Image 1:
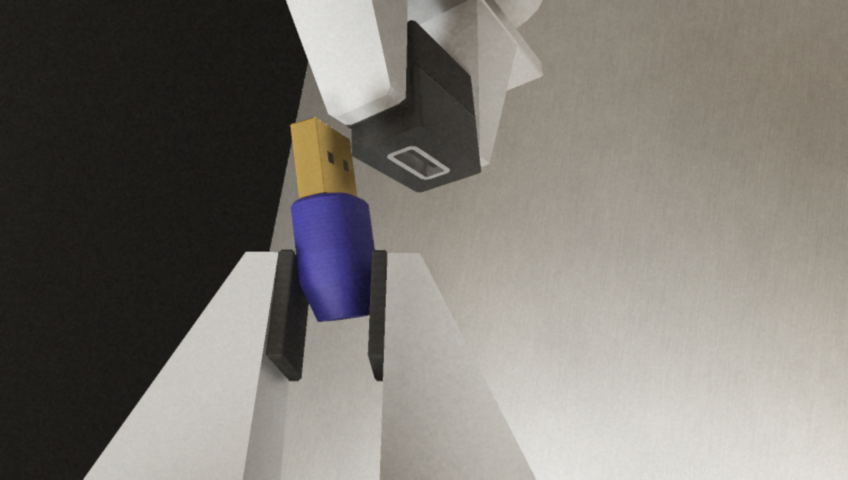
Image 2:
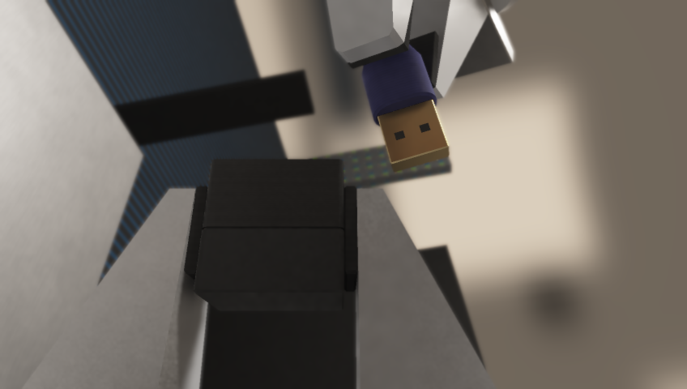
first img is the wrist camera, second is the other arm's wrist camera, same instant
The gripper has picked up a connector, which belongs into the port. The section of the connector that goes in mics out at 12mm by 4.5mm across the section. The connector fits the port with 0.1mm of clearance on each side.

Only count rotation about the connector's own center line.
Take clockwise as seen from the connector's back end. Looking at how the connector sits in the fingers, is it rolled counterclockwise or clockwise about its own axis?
Counterclockwise
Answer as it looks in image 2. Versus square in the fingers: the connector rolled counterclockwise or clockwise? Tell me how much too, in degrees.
Clockwise, 19°
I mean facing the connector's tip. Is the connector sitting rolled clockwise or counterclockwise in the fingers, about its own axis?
Clockwise
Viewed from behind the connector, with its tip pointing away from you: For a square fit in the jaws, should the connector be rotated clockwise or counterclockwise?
Clockwise
